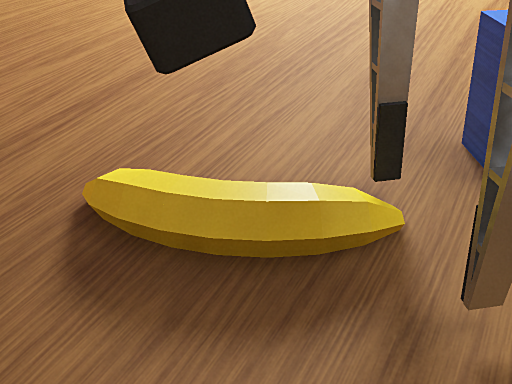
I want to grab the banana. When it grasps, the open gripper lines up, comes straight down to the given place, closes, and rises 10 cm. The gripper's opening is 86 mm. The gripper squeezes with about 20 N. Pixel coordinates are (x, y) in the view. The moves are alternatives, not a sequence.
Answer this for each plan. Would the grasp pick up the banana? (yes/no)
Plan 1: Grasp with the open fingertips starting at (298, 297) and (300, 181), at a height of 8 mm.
yes
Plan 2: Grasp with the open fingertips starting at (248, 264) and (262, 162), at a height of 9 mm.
yes
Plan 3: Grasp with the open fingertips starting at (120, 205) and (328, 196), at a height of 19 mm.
no
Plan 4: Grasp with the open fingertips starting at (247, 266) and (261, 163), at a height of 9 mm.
yes
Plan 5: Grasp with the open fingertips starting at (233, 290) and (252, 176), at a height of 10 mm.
yes
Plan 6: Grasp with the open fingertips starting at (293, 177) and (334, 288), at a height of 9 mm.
yes
